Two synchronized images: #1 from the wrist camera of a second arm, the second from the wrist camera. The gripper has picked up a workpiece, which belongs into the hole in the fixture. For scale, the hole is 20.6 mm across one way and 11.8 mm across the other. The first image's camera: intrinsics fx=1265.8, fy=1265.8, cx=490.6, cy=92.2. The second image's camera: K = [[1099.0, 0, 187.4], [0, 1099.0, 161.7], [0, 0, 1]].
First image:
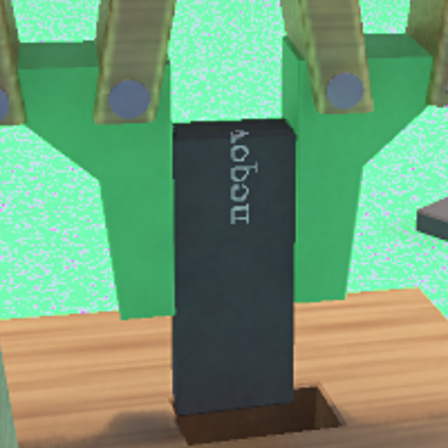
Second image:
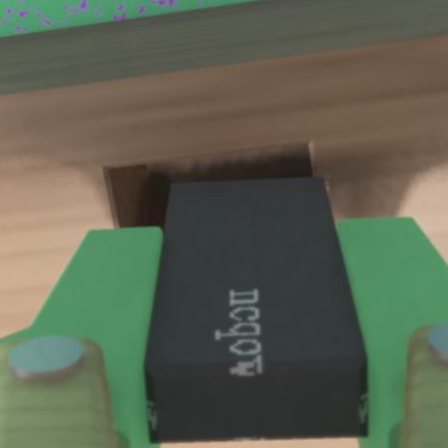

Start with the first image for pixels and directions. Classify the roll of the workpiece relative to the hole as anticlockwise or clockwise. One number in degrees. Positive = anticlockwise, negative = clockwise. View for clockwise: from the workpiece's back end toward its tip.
-5.9
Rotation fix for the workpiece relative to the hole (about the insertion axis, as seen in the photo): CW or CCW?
CCW
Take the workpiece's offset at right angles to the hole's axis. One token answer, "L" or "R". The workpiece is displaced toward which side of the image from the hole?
L
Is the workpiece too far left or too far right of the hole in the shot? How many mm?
Left, 3.2 mm
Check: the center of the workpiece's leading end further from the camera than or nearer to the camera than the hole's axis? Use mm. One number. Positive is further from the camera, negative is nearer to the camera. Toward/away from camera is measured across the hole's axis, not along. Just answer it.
-2.1
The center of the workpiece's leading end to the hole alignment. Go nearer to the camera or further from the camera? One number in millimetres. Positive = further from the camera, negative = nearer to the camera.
2.1
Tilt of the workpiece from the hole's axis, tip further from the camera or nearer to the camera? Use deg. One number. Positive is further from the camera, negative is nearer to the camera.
0.8
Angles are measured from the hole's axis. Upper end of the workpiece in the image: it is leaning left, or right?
left
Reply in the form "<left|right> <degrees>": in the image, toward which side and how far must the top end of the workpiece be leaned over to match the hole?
right 3.6
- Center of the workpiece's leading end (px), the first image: [232, 401]
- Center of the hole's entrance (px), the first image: [256, 411]
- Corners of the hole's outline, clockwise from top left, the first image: [170, 399], [317, 383], [343, 424], [188, 443]
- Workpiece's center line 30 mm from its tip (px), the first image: [231, 186]
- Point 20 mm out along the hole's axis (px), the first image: [266, 273]
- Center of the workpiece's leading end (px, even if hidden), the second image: [248, 206]
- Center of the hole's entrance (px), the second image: [215, 212]
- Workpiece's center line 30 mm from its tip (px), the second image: [254, 349]
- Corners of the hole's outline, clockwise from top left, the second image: [107, 169], [308, 145], [323, 253], [127, 275]
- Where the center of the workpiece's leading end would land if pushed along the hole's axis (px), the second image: [249, 197]
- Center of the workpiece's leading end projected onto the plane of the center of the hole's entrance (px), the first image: [231, 419]
